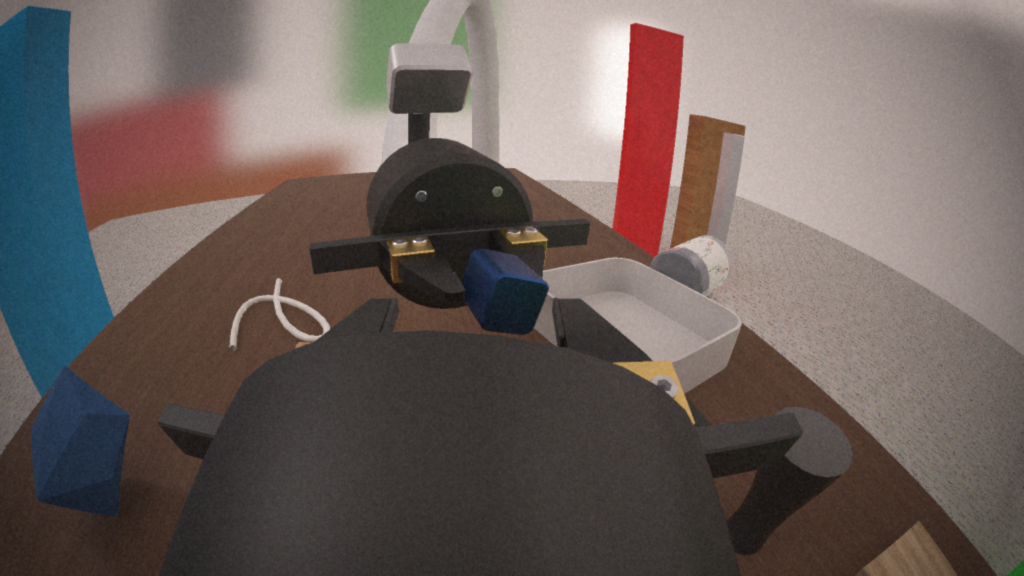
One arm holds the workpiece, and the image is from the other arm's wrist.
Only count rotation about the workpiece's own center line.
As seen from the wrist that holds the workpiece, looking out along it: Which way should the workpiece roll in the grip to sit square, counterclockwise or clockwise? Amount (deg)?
clockwise, 17°
